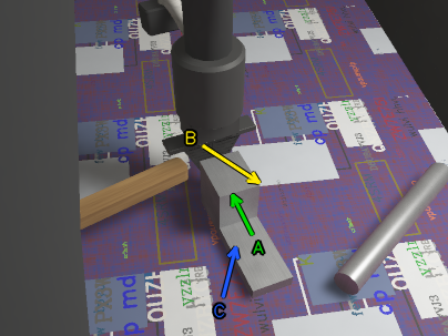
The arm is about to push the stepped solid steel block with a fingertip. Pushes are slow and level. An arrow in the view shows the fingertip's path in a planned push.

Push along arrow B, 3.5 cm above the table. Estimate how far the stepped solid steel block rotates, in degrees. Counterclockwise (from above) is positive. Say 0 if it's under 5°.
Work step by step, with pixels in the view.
The push goes from (203, 146) to (258, 181).
In the view, it goes mostly right.
The center of mass is at (235, 209). Projected to the push's height, it's at (235, 201).
The push's line passes above the center of mass.
Pushing right, above the center of mass, turns it clockwise.
Answer: -17
